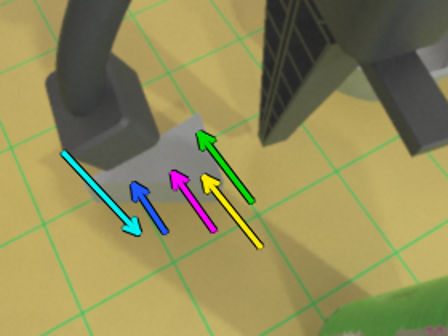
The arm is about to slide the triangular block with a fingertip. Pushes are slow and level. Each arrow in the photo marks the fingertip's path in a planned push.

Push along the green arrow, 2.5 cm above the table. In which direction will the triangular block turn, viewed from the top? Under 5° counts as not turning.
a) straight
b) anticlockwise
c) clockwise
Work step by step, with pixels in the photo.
The push goes from (251, 201) to (200, 134).
In the photo, it goes mostly up.
The center of mass is at (170, 170). Projected to the push's height, it's at (170, 164).
The push's line passes right of the center of mass.
Pushing up, right of the center of mass, turns it counterclockwise.
Answer: b
